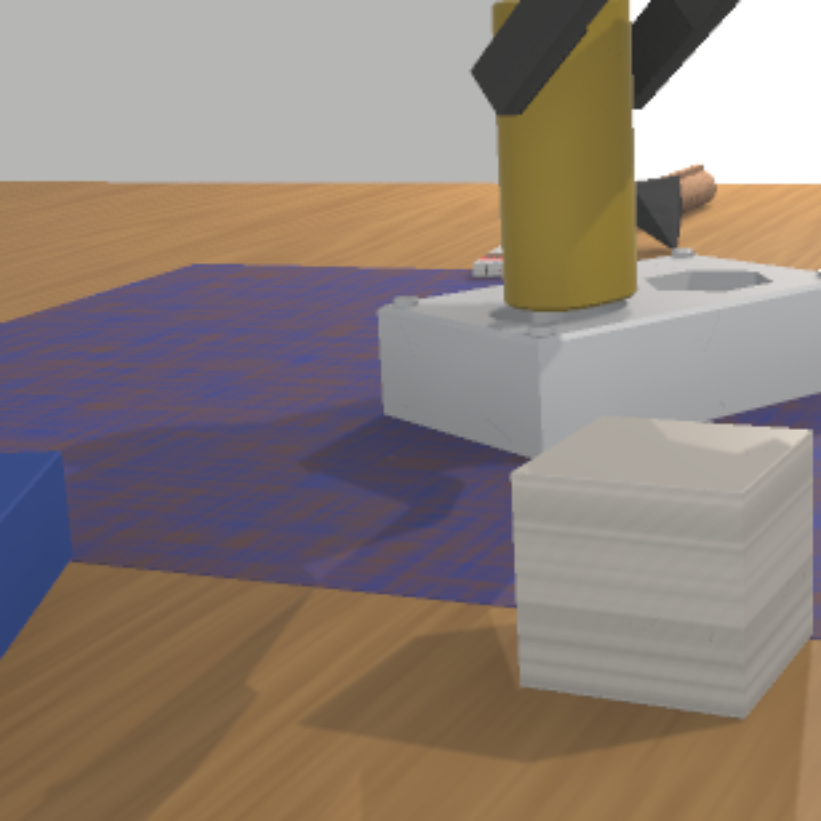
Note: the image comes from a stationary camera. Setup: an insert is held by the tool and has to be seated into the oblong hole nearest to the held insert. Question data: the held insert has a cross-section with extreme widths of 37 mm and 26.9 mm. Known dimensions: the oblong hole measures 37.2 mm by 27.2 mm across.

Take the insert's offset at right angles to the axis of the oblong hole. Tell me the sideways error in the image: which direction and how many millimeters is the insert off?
Right, 3 mm
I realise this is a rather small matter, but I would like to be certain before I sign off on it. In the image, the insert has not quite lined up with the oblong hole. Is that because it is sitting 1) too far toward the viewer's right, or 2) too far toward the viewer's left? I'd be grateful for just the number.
1
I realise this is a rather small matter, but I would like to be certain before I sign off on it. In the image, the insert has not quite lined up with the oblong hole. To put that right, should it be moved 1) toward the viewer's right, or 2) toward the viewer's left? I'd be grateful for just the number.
2
